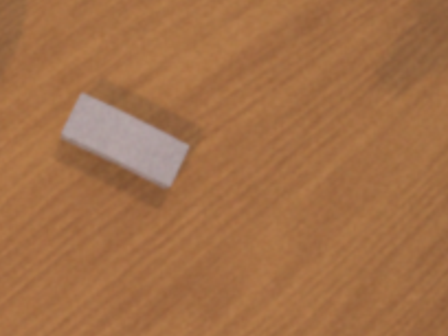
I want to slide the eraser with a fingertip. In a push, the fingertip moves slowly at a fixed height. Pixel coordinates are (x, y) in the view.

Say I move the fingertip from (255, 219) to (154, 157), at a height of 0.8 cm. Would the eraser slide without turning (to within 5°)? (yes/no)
yes
